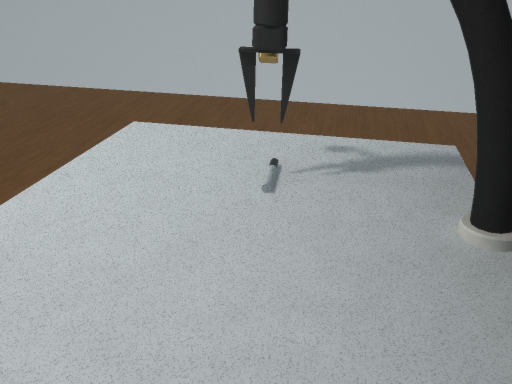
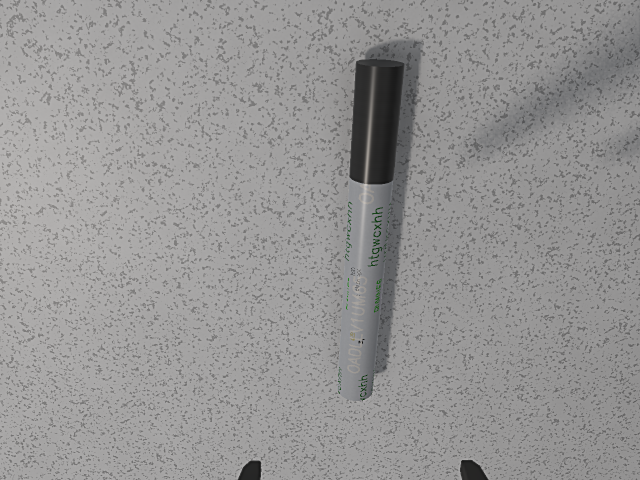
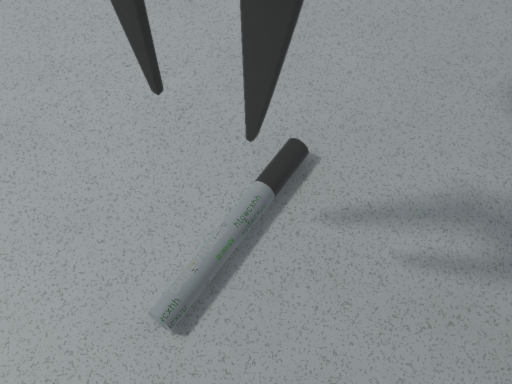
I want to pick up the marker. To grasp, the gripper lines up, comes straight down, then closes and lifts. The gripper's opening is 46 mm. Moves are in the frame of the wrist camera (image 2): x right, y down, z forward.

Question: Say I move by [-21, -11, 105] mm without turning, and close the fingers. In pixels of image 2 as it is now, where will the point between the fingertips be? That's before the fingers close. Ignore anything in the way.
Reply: [292, 336]

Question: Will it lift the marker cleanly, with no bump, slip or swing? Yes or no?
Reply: No

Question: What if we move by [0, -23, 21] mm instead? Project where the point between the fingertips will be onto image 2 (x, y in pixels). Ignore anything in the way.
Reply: [355, 349]

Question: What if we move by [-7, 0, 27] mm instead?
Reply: [329, 426]
